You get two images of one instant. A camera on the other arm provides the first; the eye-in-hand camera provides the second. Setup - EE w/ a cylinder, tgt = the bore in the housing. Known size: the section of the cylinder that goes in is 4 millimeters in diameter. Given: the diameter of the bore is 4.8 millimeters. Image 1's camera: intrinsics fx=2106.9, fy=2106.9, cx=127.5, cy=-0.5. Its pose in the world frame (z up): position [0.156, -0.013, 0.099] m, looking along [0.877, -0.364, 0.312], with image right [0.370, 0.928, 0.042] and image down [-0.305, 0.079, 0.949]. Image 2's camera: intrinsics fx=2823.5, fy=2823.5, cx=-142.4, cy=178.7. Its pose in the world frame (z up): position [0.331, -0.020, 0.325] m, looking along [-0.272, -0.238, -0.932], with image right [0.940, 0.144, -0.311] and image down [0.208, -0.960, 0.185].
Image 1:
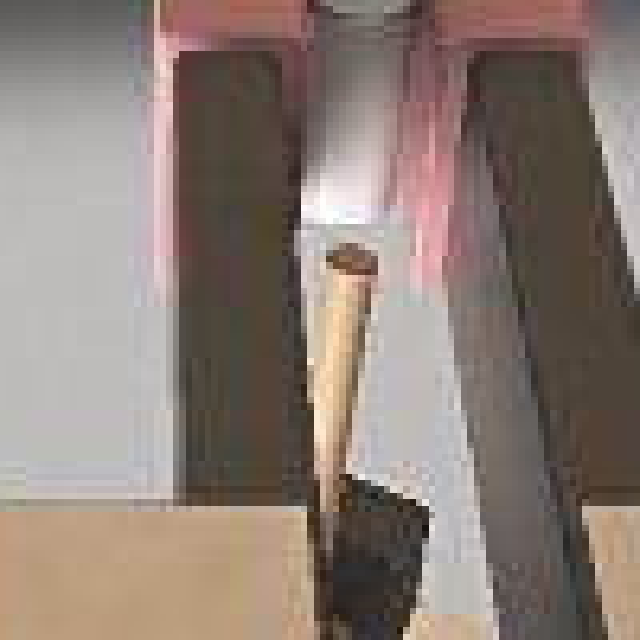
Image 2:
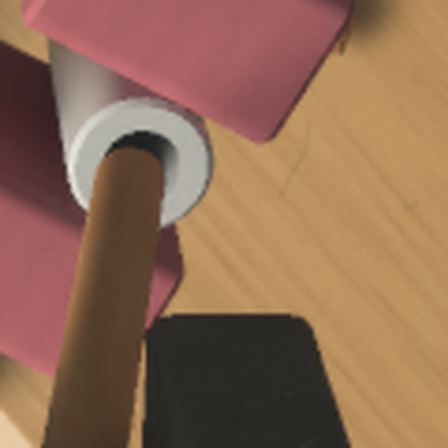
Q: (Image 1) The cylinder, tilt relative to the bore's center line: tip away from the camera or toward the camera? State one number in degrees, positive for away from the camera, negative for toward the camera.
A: 9
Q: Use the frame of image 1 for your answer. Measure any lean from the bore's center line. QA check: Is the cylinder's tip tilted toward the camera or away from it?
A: The tip is tilted 9° away from the camera.
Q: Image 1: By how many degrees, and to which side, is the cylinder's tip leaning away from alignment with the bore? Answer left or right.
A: 2 degrees, right
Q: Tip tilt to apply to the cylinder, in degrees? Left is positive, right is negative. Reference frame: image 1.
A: +2°
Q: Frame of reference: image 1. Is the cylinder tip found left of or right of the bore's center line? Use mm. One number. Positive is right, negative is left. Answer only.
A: 1.4
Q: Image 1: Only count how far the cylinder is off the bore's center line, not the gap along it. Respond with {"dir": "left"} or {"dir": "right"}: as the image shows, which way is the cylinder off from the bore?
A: {"dir": "right"}
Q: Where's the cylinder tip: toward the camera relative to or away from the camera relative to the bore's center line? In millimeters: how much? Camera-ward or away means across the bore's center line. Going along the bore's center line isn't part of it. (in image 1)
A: Toward, 1.8 mm
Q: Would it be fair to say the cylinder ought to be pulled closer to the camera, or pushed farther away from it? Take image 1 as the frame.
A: pushed
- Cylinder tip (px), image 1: (352, 257)
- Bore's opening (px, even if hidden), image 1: (341, 188)
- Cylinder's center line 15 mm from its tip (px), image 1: (331, 399)
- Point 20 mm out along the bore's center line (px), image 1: (325, 356)
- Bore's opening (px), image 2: (141, 168)
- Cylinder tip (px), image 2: (130, 178)
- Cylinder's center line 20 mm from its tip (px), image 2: (104, 335)
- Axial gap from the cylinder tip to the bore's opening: 5.7 mm
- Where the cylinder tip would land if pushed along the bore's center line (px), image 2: (121, 138)
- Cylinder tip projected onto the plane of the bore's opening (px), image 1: (358, 207)
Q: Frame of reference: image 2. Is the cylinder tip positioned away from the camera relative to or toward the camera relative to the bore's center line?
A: Toward
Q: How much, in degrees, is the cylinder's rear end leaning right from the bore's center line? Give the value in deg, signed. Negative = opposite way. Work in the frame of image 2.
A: -8
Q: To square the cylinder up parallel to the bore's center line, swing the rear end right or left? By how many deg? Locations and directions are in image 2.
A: Right, 8°
